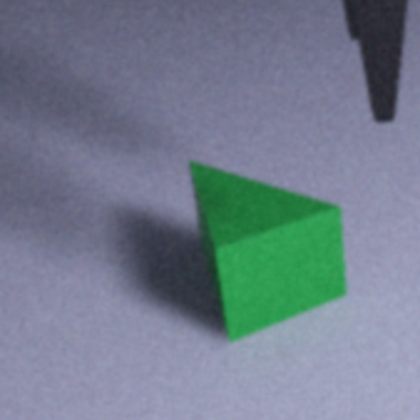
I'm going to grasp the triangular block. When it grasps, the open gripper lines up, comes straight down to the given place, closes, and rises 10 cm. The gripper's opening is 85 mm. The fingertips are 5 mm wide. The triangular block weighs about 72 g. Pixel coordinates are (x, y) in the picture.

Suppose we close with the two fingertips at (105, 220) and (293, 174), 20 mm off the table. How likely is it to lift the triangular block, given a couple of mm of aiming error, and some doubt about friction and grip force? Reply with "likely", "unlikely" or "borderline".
likely
